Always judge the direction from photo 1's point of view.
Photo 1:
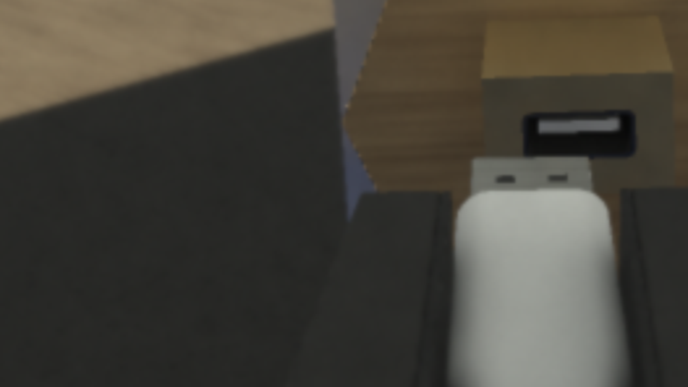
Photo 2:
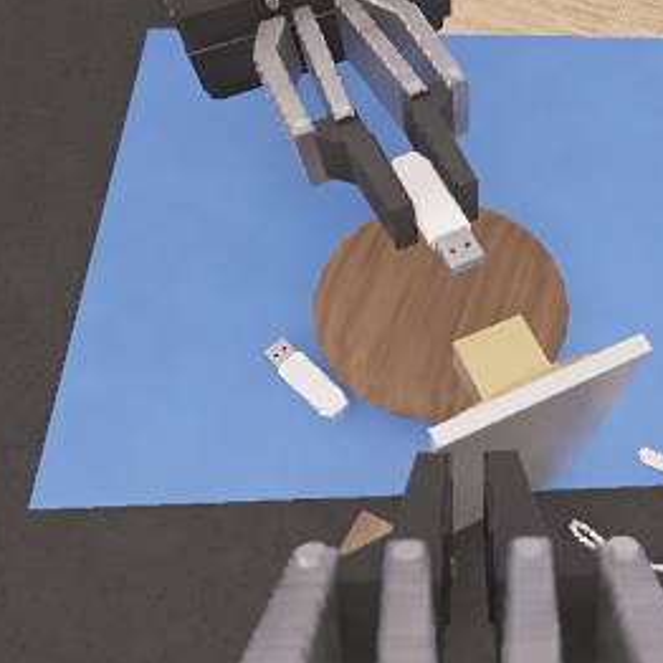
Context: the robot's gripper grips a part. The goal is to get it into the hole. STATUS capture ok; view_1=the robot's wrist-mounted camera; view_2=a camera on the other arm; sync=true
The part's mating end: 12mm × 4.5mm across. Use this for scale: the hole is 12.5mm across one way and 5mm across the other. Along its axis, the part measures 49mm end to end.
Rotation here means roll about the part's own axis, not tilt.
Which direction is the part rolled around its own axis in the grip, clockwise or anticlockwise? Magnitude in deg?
0 deg

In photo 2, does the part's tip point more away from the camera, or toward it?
toward

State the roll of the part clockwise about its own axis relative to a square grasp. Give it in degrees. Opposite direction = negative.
0
